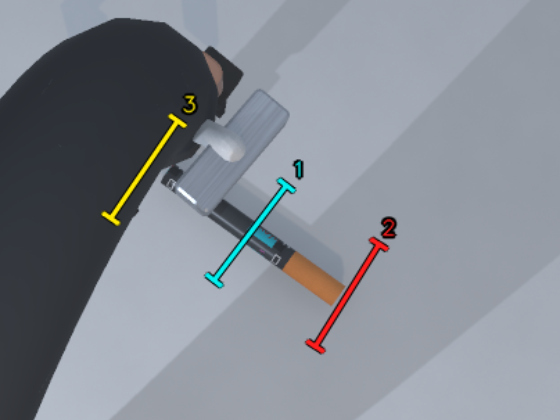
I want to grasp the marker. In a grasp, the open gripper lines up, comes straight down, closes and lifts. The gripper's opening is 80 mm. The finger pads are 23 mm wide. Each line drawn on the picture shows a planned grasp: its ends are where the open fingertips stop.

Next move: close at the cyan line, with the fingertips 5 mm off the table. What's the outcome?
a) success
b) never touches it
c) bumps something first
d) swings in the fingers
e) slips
a
